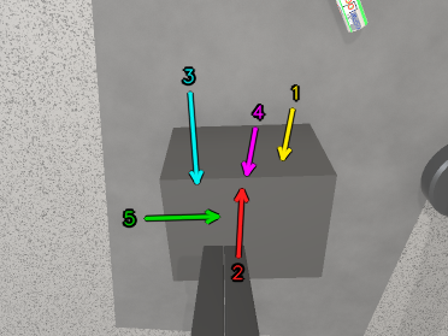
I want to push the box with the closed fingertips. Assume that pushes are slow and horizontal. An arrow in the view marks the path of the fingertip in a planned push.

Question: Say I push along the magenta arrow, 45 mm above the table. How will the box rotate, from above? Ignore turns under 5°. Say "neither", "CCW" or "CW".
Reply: neither
